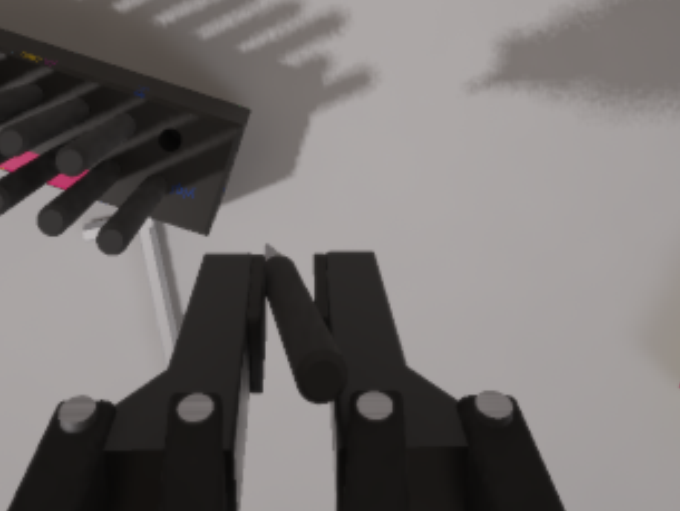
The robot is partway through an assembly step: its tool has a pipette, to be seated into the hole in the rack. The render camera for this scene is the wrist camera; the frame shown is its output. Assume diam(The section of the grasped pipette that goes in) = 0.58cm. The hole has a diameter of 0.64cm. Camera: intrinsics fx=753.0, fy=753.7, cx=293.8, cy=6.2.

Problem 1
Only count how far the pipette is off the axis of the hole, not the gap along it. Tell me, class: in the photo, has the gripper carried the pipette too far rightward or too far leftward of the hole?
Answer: It has carried it too far rightward.
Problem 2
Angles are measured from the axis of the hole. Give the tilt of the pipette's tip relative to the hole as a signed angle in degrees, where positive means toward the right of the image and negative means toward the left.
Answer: -8.7°
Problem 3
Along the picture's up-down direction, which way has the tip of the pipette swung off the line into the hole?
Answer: Downward
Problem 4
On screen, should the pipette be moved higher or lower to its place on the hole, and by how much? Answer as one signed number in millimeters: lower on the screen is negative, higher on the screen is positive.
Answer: +14.9 mm
